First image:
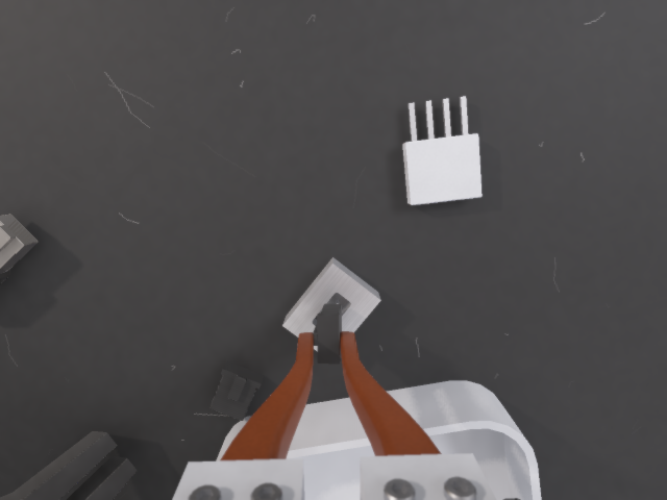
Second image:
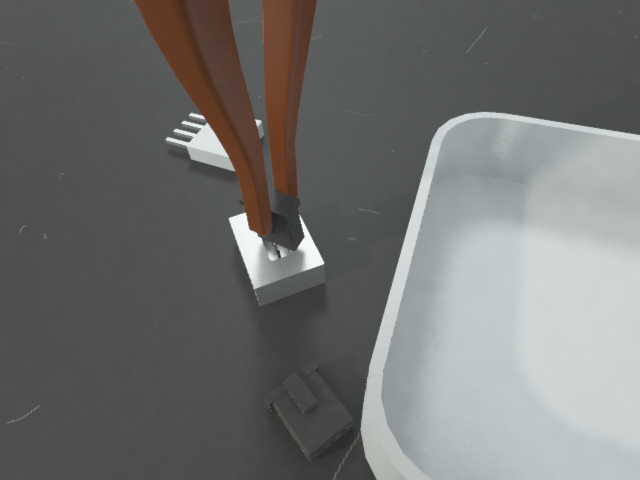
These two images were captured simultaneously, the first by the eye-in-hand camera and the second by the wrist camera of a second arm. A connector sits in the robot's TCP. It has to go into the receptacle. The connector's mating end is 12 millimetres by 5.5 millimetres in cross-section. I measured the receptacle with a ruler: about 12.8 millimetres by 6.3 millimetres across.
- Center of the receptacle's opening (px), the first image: (331, 313)
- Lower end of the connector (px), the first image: (332, 322)
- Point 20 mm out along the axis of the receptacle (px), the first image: (330, 338)
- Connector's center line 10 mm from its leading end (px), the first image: (330, 333)
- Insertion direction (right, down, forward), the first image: [0.01, -0.19, 0.98]
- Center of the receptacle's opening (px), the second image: (274, 239)
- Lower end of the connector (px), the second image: (281, 236)
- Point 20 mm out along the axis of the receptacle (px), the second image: (263, 187)
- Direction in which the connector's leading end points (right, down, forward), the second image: [0.12, 0.57, 0.81]
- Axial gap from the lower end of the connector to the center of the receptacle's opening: 2.2 mm
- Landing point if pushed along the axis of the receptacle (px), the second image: (282, 241)
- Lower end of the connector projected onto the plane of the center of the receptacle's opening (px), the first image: (332, 320)

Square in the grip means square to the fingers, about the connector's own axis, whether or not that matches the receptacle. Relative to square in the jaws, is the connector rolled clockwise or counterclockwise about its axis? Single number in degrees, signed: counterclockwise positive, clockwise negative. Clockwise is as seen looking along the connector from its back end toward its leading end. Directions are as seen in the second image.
0

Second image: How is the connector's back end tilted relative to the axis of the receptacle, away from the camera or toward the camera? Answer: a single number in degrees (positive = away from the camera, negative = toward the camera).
-1

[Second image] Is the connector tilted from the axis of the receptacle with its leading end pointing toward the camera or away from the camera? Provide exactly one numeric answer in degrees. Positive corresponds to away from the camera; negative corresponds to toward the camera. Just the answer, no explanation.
1

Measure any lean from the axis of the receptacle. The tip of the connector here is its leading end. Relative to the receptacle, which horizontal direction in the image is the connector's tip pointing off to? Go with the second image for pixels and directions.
Right

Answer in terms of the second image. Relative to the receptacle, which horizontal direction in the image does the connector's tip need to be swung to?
Left

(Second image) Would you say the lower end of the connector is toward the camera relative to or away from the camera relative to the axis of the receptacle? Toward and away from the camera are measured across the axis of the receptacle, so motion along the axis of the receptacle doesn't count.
Toward

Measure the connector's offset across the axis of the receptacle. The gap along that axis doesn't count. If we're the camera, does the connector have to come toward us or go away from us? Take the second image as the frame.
away from us

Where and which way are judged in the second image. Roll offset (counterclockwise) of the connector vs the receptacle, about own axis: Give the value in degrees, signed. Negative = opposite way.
39

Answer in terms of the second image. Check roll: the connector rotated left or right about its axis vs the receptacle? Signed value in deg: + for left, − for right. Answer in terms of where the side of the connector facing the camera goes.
-39

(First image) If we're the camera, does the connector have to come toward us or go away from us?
toward us

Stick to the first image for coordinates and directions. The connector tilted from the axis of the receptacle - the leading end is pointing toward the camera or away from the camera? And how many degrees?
Away, 3 deg
